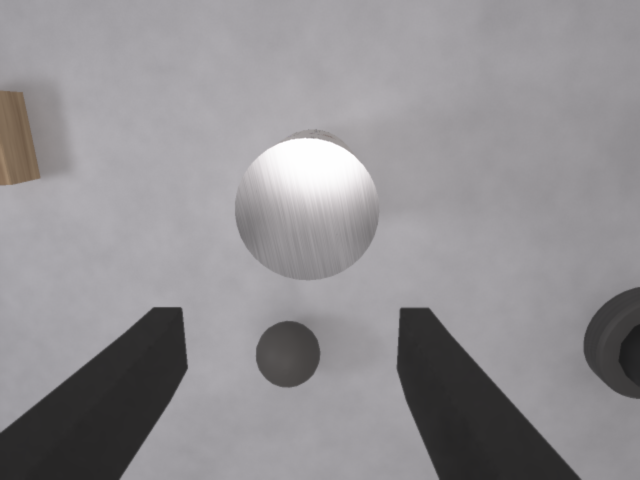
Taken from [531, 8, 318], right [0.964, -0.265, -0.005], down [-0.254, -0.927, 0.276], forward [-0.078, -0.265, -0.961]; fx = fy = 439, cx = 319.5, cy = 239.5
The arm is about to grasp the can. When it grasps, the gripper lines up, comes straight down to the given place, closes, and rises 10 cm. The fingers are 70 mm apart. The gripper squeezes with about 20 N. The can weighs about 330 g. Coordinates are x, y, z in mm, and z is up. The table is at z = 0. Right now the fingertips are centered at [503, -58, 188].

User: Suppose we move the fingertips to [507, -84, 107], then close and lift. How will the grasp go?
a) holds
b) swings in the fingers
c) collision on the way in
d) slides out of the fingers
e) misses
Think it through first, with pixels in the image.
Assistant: Open fingertips: [257, 303] and [391, 303]
Their height above the table: 107 mm
Way in: clear.
Between the pads: nothing. They close 7 mm to the side of it.
Answer: e

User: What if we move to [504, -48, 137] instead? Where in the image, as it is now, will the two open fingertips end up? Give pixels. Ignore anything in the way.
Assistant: [216, 259] and [376, 260]

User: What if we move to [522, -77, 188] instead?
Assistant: [258, 373] and [466, 373]
